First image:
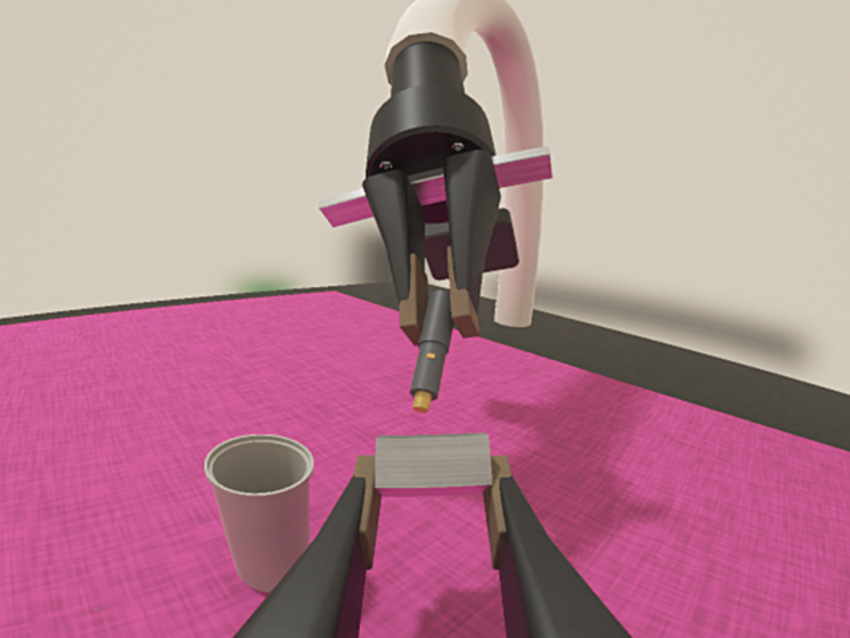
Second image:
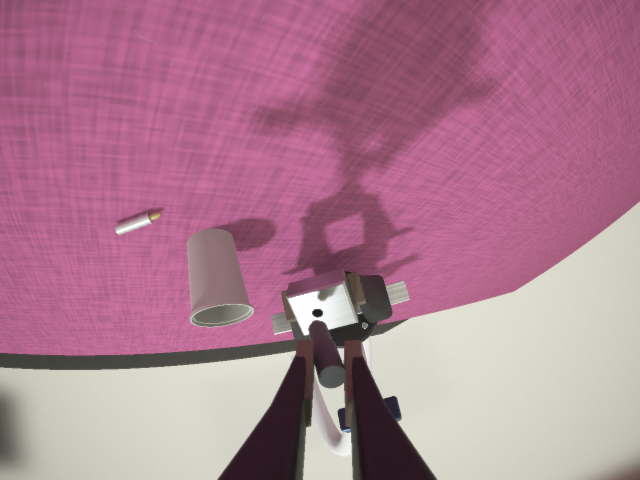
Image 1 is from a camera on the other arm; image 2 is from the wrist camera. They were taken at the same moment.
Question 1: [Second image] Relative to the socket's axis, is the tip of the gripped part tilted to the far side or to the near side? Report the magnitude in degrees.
far side, 10°
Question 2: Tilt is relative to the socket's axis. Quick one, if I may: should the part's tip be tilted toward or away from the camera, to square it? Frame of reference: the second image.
Toward
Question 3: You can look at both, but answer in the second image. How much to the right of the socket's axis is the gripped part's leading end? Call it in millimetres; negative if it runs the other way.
-0.3
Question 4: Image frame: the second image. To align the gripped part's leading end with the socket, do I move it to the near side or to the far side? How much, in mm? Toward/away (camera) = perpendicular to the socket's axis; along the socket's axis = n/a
far side, 1.3 mm
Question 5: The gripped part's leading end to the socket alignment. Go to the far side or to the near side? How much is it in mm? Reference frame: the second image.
far side, 1.3 mm
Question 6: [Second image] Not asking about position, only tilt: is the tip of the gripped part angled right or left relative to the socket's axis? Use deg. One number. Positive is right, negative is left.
-10
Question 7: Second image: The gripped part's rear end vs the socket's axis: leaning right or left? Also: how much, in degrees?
right, 10°
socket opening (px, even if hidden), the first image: (420, 443)
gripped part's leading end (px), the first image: (420, 409)
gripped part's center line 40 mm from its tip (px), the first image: (440, 314)
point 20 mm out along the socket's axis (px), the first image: (419, 386)
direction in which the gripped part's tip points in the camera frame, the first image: [-0.18, 0.80, -0.57]
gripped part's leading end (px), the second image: (316, 324)
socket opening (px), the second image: (317, 313)
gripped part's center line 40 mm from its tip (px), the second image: (329, 367)
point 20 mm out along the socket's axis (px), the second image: (316, 335)
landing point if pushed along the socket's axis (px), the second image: (317, 311)
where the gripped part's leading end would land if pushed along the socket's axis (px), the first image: (421, 444)
